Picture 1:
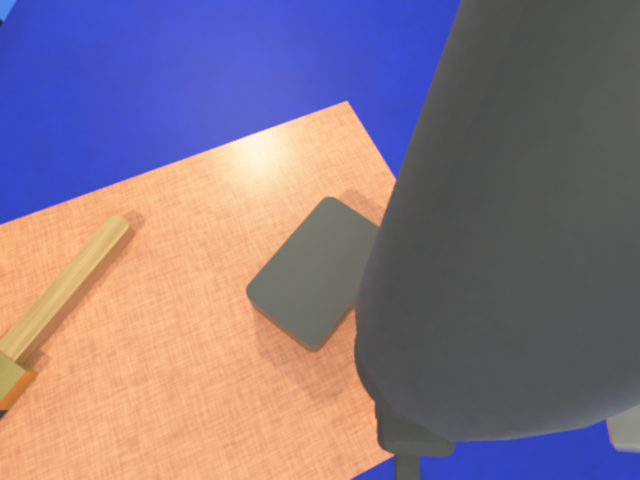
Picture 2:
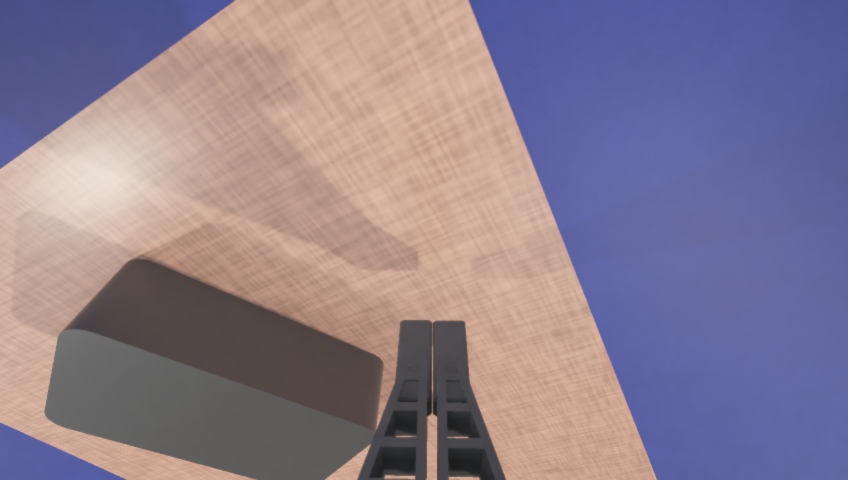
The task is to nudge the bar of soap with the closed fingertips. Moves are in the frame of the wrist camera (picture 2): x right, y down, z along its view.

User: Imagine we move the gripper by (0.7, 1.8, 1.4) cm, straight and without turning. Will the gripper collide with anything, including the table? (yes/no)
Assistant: no
